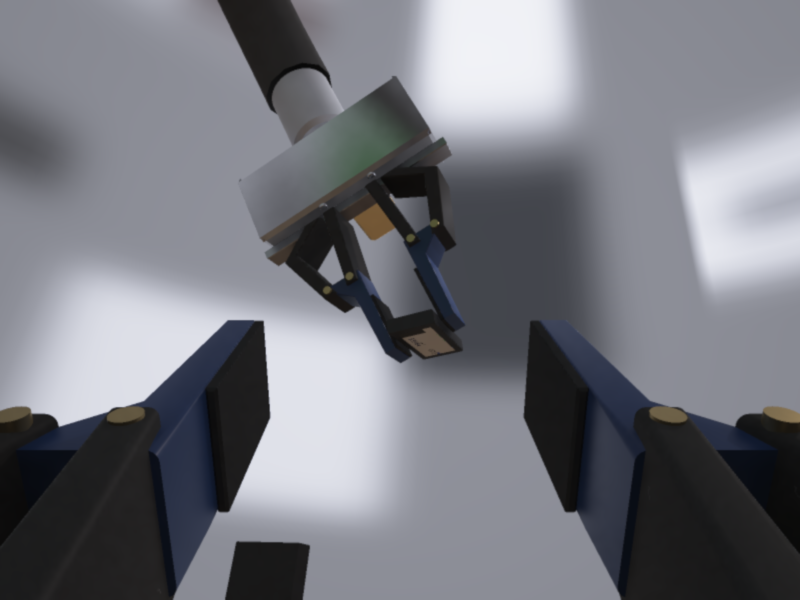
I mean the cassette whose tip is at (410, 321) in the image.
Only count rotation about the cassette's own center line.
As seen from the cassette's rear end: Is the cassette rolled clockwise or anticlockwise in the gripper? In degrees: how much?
anticlockwise, 18.1°
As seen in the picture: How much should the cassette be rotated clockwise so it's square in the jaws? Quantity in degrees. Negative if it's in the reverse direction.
-18.1
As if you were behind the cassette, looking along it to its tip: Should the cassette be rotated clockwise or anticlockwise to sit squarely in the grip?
clockwise
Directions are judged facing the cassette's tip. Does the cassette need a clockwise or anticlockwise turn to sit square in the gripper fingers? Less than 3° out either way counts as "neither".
anticlockwise
